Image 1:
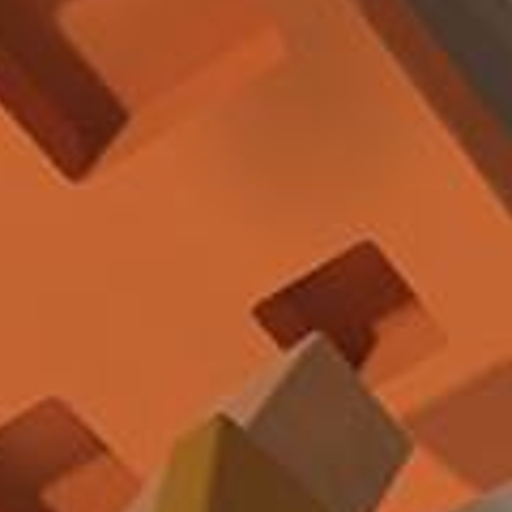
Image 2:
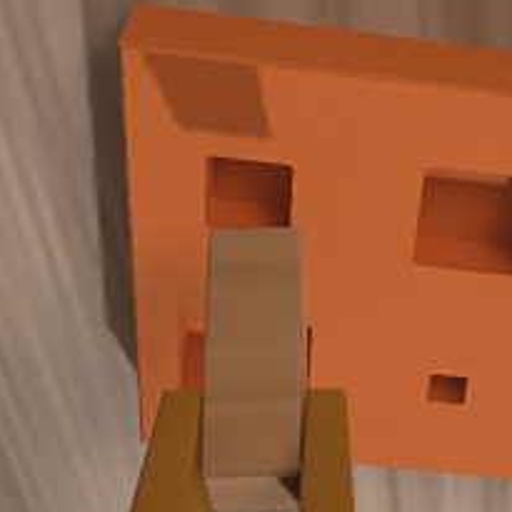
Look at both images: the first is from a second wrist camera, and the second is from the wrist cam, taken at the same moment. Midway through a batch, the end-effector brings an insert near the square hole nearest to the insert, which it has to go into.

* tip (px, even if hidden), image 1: (314, 424)
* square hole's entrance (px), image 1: (351, 326)
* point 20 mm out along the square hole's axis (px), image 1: (345, 479)
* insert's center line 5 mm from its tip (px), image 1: (294, 453)
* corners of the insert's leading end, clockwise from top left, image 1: (221, 405), (321, 335), (408, 443), (308, 509)
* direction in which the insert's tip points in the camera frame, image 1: [0.18, -0.45, 0.87]
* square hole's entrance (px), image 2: (248, 197)
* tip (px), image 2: (258, 252)
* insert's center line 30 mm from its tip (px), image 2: (256, 462)
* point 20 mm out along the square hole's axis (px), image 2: (227, 289)
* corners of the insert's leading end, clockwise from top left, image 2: (212, 229), (296, 226), (302, 274), (223, 277)
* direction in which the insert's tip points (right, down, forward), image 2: [-0.06, -0.87, 0.49]
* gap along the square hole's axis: 11.4 mm
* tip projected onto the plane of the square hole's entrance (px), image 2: (269, 202)
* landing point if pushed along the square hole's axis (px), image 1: (320, 340)
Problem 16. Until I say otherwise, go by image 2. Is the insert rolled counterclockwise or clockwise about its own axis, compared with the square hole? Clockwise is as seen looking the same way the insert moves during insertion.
counterclockwise
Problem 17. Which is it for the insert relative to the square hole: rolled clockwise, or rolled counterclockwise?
counterclockwise
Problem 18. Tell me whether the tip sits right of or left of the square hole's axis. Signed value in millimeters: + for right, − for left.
+2.8
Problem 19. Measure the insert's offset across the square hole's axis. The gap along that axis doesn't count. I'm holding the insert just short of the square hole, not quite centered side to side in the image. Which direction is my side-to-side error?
Rightward.
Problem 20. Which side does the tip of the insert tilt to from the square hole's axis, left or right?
left
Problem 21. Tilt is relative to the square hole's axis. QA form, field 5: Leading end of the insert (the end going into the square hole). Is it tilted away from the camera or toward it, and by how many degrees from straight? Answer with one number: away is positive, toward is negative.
-15°
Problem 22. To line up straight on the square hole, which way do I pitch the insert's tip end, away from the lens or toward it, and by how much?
Away from the lens, 15°
